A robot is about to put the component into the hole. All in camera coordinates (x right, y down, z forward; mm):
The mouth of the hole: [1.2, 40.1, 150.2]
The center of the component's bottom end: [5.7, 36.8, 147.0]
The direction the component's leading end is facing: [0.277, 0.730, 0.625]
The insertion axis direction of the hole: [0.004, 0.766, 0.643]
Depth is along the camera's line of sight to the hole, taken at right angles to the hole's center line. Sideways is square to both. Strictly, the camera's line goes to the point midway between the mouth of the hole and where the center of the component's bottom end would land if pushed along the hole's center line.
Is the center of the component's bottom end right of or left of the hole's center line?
Right
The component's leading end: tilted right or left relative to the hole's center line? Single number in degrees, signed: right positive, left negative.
16
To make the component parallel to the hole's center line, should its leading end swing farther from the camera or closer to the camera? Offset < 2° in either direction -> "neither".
neither
